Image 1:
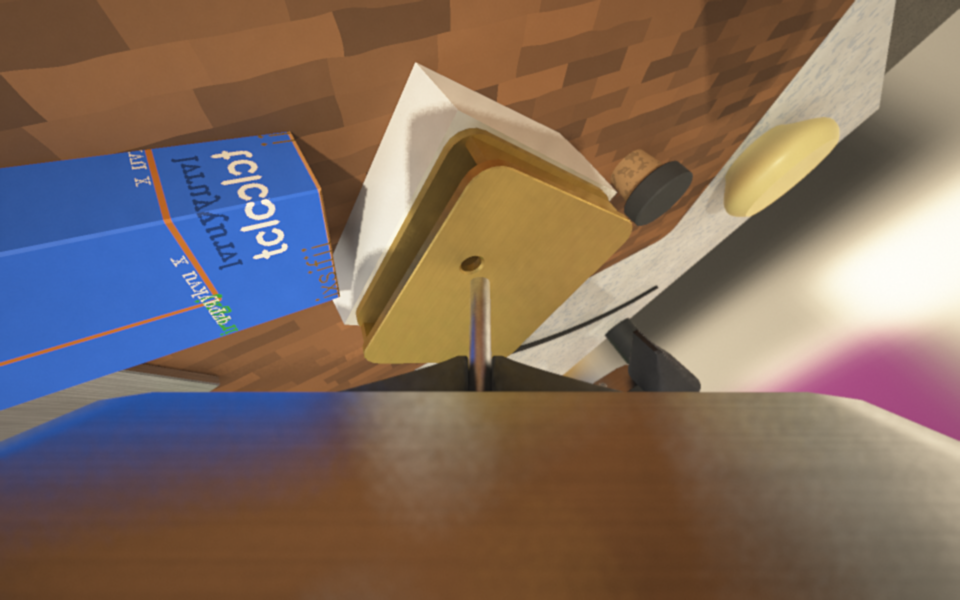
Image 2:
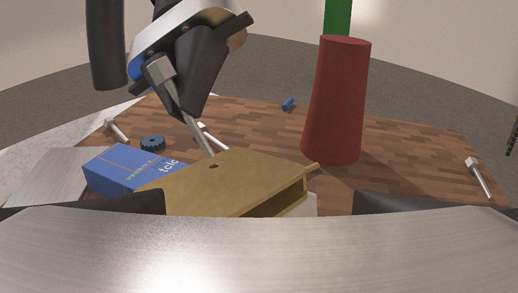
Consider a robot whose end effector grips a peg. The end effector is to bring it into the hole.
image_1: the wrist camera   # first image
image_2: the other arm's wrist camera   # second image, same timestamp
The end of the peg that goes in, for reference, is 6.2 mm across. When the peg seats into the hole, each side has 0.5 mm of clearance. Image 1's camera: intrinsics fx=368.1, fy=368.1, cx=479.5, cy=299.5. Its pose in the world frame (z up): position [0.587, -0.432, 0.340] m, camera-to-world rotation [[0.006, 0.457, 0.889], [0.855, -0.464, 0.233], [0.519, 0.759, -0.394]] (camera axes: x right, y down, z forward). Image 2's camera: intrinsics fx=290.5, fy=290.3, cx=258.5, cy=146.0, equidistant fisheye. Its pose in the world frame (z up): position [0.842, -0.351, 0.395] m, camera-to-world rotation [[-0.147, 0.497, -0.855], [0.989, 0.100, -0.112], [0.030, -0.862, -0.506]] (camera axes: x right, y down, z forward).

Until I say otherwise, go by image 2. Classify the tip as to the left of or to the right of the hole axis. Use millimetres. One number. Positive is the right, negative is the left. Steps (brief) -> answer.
Tip at (211, 156), hole at (213, 165)
Gap along the axis ≈ 7.1 mm
Pushed straight in, it lands at (213, 166)
Its miss has a component of 0.4 px to the left
Scale that way ≈ 1.47 px/mm
Offset = 0.4 / 1.47 = 0.3 mm
Answer: -0.3

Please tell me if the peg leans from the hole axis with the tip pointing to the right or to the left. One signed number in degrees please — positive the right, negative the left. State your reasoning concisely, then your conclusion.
Tip at (211, 156)
50 mm back along its center line: (173, 91)
If it were straight, that would be at (197, 82)
The difference has a component of 25.6 px to the left
At about 1.58 px/mm, that's 25.6 / 1.58 = 16.2 mm
Its rear end leans asin(16.2 / 50) = 19° that way, so its tip points to the right
Answer: 19

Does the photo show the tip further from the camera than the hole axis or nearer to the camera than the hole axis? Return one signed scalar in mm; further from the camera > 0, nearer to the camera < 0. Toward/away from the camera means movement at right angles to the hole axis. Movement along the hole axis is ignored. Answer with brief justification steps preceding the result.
Image 2: tip at (211, 156), hole at (213, 165)
Image 1: tip at (480, 283), hole at (472, 265)
Let g be the gap along the axis, d the offset away from image 2's camera, and s the offset to the right in image 2
s ≈ -0.2 mm
In image 2 it looks 6.3 mm out along the axis: 0.92 g + 0.38 d = 6.3
In image 1 it looks 5.9 mm out along the axis: 0.78 g - 0.62 d - 0.11 s = 5.9
Solving: g = 7.1 mm, d = -0.6 mm
Answer: -0.6

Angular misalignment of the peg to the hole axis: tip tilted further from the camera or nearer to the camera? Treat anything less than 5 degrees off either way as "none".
nearer
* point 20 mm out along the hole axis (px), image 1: (495, 314)
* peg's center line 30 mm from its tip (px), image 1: (480, 373)
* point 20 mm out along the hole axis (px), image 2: (208, 138)
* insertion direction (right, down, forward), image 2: [0.13, 0.93, 0.35]
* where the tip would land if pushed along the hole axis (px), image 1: (472, 266)
